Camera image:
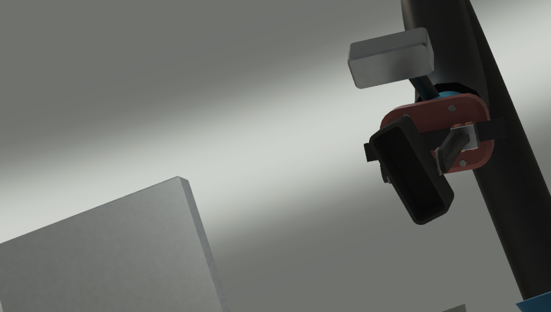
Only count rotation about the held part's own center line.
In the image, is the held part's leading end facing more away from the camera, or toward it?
Toward
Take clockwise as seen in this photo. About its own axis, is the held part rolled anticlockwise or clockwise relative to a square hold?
Anticlockwise
